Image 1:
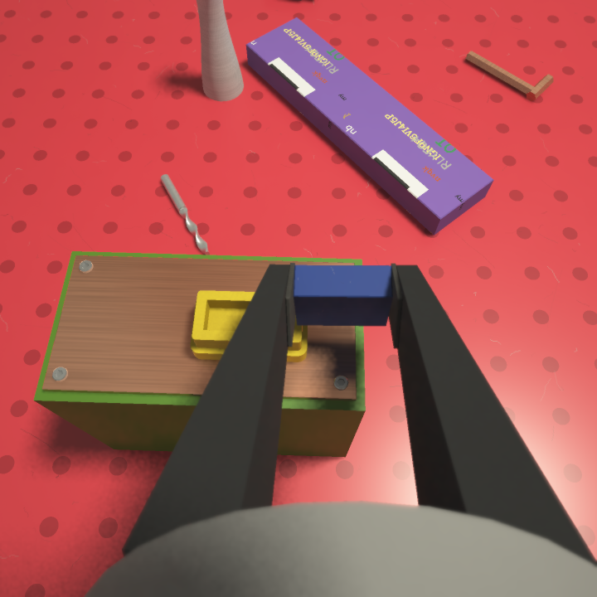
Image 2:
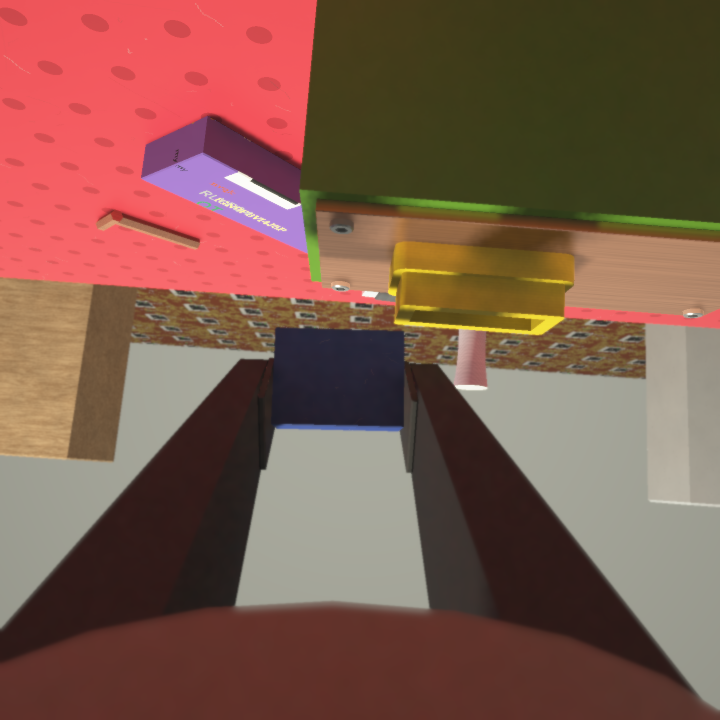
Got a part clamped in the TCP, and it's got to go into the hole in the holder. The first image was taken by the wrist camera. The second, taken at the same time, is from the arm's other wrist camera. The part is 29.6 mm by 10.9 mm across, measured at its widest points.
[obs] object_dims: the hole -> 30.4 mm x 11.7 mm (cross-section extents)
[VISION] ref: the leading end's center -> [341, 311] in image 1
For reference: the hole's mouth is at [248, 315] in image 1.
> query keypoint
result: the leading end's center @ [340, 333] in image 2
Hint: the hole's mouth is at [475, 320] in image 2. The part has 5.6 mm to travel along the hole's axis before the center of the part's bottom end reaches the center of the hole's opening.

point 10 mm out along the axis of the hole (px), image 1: [245, 303]
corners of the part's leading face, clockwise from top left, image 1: [298, 296], [384, 297], [385, 326], [297, 325]
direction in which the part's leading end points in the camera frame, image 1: [0.05, 0.45, 0.89]
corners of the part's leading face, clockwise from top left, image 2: [275, 326], [404, 330], [400, 340], [279, 336]
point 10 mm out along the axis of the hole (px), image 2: [473, 361]
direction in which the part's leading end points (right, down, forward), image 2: [0.02, -0.98, 0.19]
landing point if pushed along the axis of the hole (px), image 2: [341, 310]
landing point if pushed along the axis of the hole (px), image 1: [340, 318]
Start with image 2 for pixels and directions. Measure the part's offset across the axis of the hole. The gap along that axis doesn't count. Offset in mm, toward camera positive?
2.9 mm
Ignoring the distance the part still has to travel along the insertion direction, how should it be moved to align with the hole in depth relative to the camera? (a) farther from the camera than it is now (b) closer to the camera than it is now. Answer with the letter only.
a
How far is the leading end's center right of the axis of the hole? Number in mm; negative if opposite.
-31.9
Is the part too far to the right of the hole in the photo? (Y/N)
N
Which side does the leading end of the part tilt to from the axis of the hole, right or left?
left
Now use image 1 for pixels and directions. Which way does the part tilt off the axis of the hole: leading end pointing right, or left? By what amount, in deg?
right, 3°
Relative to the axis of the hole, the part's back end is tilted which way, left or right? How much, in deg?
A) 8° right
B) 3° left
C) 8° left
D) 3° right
B
